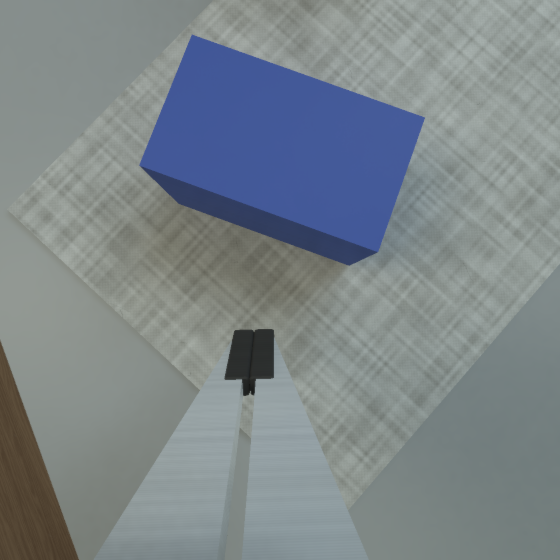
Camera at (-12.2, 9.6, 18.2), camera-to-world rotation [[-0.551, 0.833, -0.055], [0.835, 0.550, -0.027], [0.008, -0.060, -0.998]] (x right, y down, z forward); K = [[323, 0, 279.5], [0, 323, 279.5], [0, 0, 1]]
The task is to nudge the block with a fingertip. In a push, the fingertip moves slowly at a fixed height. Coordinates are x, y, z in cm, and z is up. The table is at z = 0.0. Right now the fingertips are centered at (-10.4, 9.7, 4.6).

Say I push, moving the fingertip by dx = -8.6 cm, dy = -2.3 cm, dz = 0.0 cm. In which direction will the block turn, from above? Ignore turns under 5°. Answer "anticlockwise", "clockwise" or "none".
anticlockwise

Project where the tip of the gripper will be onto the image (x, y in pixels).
(320, 139)

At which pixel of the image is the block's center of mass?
(282, 167)

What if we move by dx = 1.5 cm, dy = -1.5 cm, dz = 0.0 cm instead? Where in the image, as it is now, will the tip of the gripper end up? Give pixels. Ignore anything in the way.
(203, 348)

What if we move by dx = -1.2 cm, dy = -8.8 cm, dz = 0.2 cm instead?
(96, 197)

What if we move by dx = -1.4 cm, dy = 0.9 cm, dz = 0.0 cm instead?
(289, 321)

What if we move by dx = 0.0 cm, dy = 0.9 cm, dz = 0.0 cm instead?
(271, 348)

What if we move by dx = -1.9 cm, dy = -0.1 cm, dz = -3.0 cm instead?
(276, 298)

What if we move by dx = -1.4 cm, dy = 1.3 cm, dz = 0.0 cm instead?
(299, 325)

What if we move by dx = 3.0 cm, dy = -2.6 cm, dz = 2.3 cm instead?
(136, 376)

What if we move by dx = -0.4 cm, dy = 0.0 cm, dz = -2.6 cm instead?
(262, 324)
